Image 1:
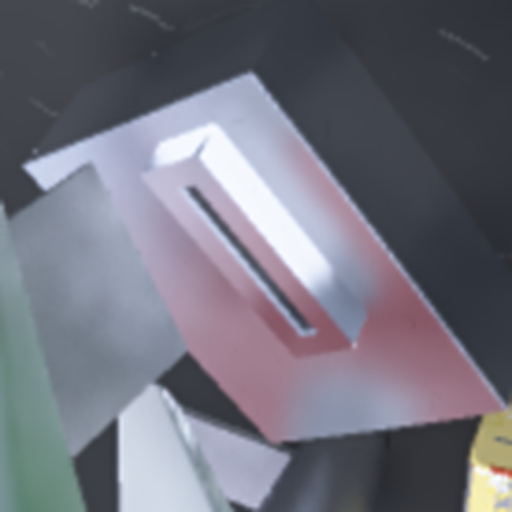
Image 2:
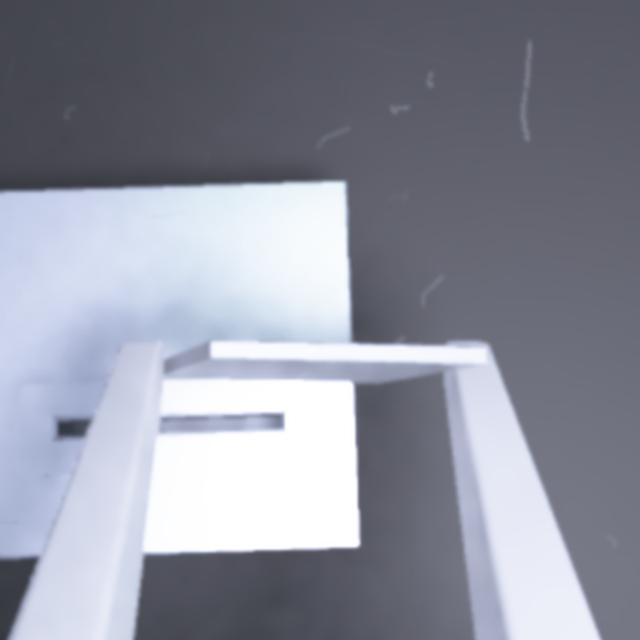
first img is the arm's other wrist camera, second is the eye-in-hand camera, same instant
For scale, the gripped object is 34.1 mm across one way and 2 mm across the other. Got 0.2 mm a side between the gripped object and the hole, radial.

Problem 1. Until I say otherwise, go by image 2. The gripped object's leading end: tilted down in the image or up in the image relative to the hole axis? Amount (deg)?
0 degrees
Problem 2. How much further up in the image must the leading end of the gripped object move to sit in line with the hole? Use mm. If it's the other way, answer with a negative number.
-7
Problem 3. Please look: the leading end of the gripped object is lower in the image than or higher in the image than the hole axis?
higher
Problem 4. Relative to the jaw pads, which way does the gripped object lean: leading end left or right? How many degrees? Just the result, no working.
left, 16 degrees
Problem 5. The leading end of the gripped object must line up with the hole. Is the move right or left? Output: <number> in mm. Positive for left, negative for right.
15
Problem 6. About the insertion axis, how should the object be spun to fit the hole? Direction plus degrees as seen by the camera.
CCW 2°
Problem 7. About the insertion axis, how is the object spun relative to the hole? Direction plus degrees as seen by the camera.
CW 2°
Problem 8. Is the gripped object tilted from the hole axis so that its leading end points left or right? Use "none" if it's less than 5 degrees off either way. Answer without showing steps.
left
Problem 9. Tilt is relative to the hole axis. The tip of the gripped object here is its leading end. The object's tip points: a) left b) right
a
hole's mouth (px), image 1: [250, 263]
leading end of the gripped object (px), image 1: [137, 258]
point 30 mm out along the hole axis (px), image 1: [173, 404]
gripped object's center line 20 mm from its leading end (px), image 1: [57, 323]
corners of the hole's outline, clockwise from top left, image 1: [182, 190], [193, 187], [312, 331], [302, 333]
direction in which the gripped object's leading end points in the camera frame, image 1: [0.63, -0.35, 0.70]
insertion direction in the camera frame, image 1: [0.47, -0.58, 0.66]
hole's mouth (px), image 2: [169, 424]
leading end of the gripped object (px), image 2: [265, 374]
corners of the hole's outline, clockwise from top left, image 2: [56, 420], [282, 413], [283, 429], [56, 436]
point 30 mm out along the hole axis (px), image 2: [147, 419]
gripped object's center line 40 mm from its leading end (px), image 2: [350, 353]
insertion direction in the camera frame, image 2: [0.00, 0.24, 0.97]
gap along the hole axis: 12 mm
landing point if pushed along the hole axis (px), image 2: [267, 379]
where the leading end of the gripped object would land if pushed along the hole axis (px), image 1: [168, 207]
